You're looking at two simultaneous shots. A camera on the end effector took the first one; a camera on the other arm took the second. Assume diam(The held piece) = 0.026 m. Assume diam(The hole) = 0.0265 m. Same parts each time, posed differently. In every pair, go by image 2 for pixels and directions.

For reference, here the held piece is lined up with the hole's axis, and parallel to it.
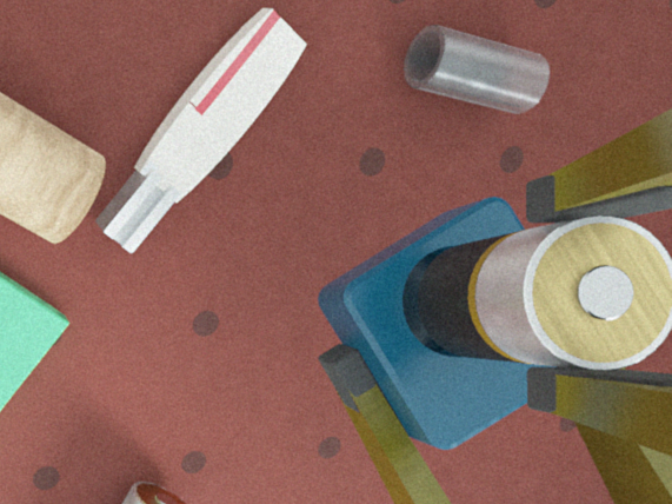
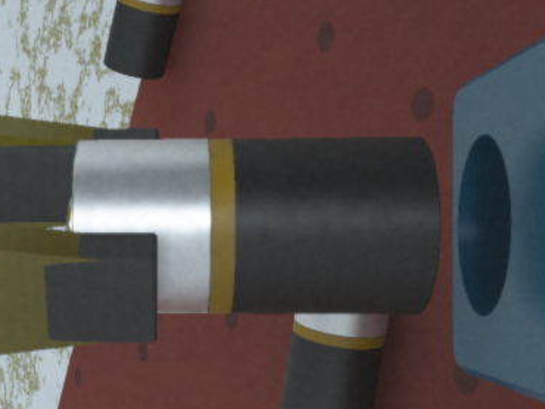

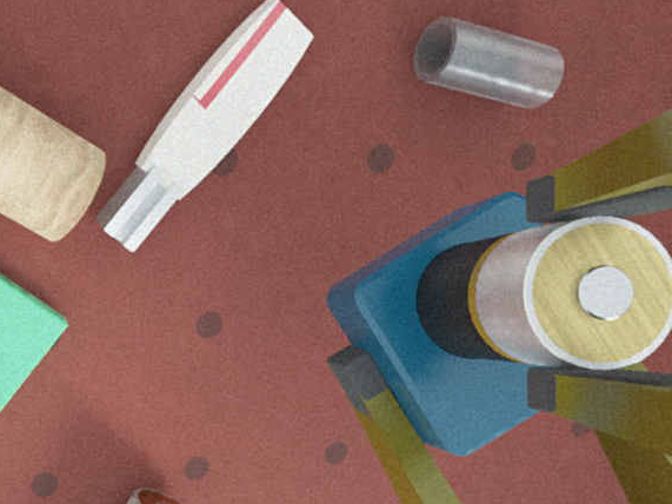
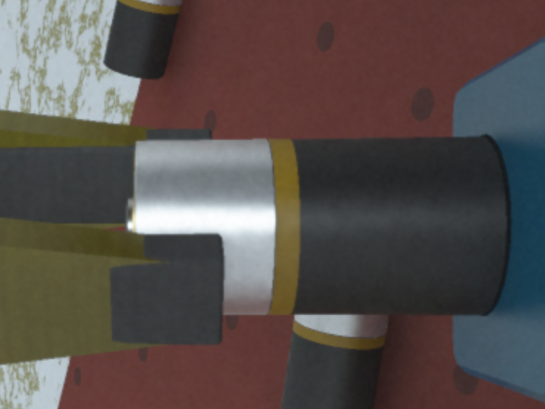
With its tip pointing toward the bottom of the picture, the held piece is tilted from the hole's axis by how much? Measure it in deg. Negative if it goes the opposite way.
0

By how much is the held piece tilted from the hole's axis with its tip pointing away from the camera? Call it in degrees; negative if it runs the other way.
0

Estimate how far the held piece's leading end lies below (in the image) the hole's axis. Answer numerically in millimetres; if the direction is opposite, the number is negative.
0.1

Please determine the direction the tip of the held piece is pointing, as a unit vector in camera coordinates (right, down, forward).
[1.00, 0.00, -0.10]

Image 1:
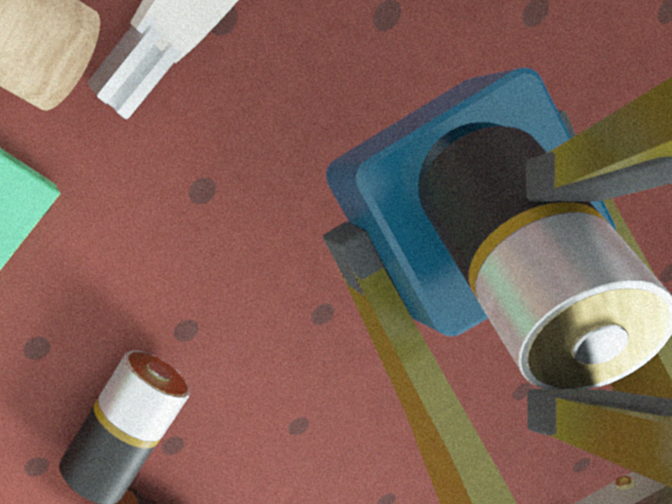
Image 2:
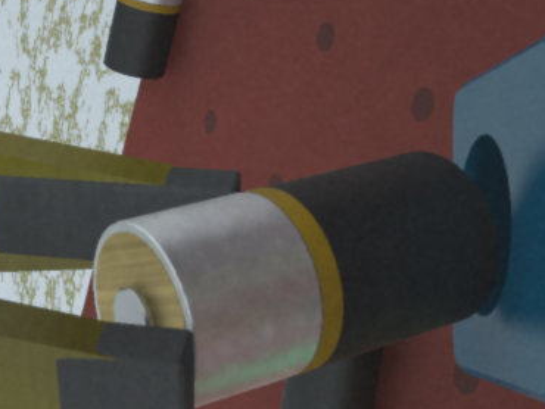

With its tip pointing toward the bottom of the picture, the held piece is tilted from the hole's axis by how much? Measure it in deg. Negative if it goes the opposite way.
-12

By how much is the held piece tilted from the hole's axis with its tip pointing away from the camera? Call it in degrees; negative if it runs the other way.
30

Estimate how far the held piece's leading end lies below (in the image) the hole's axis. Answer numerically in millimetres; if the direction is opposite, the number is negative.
1.7

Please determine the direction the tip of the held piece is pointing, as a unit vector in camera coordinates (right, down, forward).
[0.89, -0.22, 0.39]

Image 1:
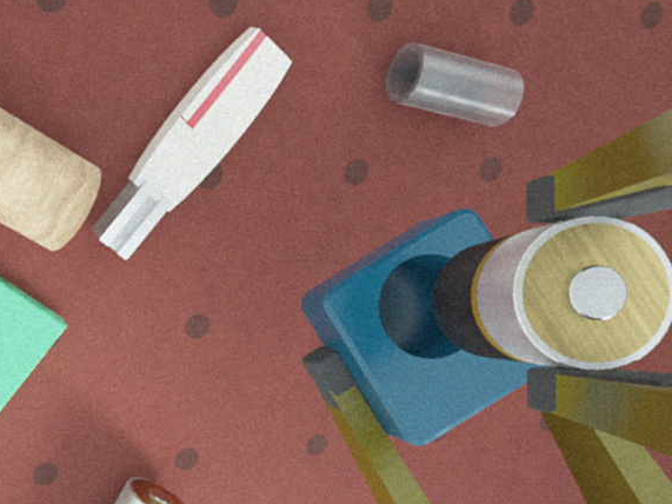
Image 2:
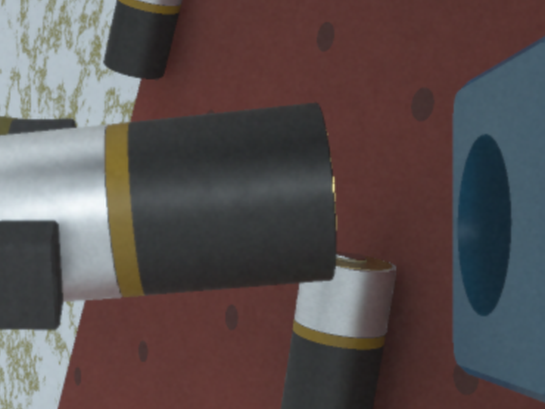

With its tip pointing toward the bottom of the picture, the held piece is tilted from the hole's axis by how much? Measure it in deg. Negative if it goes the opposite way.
-5

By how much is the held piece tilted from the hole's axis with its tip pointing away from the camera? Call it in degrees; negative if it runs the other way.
-3

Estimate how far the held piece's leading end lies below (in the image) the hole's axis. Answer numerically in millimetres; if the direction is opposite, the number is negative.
-5.0

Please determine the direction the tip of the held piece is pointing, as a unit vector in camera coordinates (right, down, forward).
[0.98, -0.09, -0.15]

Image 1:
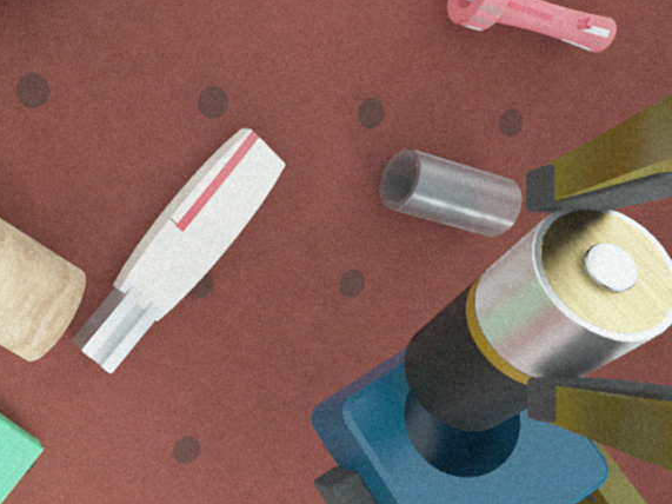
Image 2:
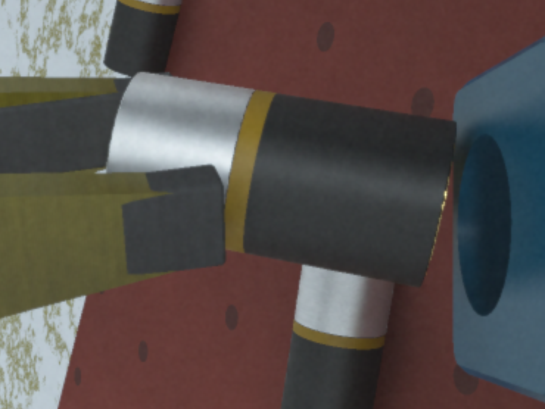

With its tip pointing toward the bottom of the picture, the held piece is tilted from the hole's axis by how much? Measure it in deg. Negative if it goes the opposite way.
11

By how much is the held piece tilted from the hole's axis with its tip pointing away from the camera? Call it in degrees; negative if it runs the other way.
-11

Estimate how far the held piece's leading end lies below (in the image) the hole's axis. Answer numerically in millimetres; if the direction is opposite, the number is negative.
-3.0

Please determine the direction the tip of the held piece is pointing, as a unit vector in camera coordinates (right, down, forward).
[0.94, 0.20, -0.27]
